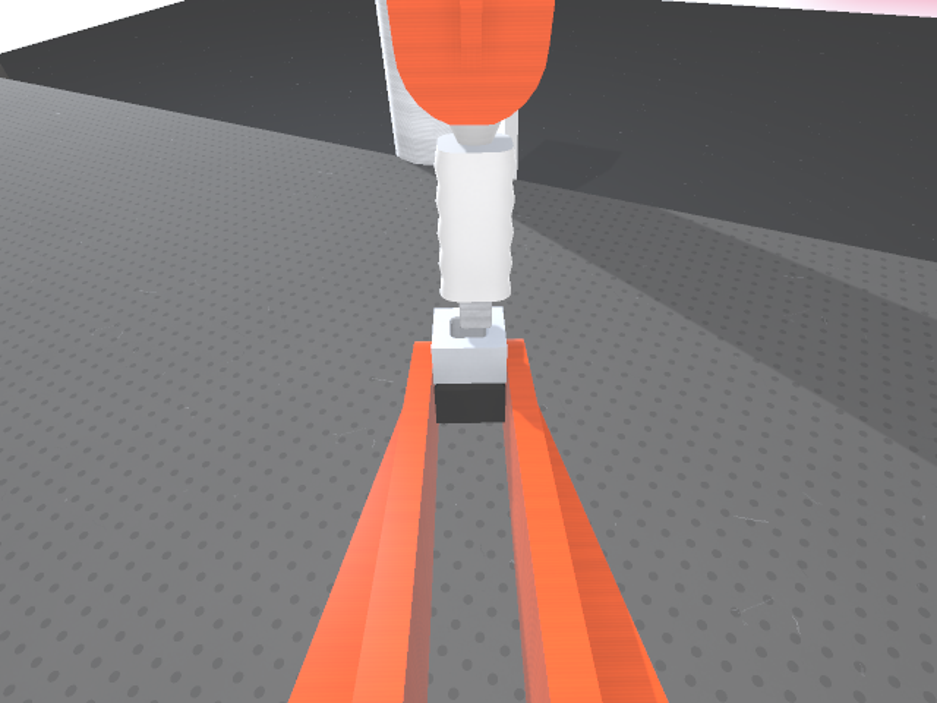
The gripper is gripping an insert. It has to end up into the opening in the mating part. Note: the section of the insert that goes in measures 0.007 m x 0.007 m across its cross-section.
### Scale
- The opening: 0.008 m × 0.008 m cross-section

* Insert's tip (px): [475, 319]
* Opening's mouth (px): [468, 326]
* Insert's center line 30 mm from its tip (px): [475, 187]
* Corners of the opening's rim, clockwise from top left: [451, 317], [485, 316], [487, 336], [450, 337]
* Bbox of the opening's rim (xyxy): [450, 316, 487, 337]
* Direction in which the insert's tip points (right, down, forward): [0.01, 0.81, 0.59]
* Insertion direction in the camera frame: [0.02, 0.80, 0.60]
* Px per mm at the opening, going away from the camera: 2.5
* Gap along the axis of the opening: 2 mm
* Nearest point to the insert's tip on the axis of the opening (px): [468, 318]
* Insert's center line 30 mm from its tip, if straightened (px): [473, 187]
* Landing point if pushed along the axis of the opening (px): [475, 327]

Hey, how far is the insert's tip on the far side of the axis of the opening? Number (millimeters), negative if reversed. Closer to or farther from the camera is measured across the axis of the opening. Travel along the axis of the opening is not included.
0

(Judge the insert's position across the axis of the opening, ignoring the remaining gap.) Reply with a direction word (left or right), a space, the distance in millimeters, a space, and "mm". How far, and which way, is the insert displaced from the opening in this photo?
right 2 mm

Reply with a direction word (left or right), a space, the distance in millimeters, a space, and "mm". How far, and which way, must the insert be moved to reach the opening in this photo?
left 2 mm

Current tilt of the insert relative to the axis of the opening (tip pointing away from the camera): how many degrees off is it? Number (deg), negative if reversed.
0
